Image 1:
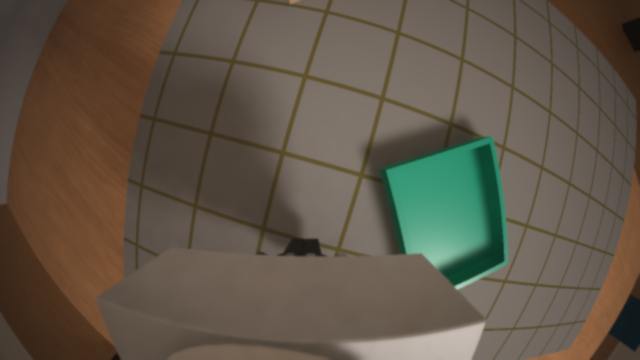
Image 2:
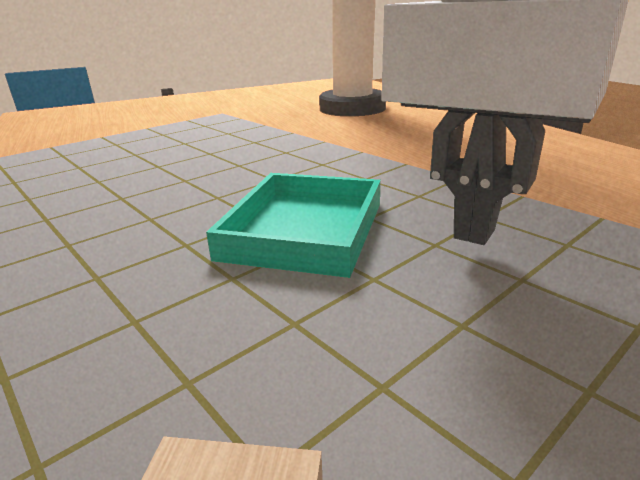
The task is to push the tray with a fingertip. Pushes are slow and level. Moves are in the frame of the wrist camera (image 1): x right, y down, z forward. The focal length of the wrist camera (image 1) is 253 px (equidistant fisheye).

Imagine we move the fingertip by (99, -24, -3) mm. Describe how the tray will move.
It slides, and turns clockwise by about 20° (seen from above).
